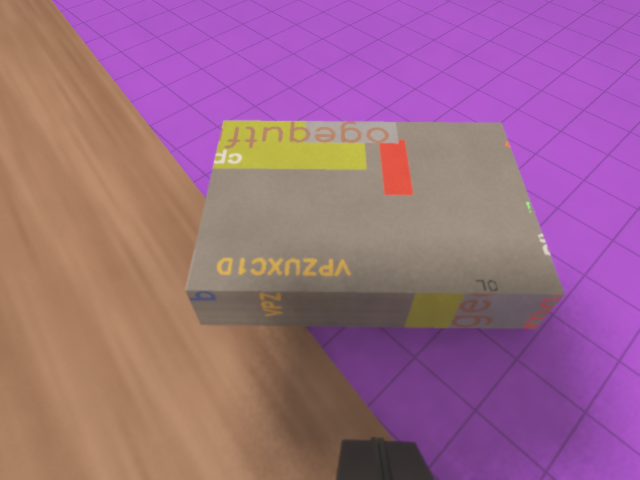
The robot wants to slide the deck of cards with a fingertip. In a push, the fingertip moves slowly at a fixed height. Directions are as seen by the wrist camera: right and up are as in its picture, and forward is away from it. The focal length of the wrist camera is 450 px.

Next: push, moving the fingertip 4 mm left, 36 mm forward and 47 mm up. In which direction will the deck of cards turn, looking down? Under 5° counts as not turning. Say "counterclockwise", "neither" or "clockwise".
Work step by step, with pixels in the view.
The push goes from [376, 455] to [342, 216].
In the view, it goes mostly up.
The center of mass is at [364, 214]. Projected to the push's height, it's at [365, 209].
The push's line passes left of the center of mass.
Pushing up, left of the center of mass, turns it clockwise.
Answer: clockwise

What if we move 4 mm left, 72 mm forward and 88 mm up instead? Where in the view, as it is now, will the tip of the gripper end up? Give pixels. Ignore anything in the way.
[338, 101]
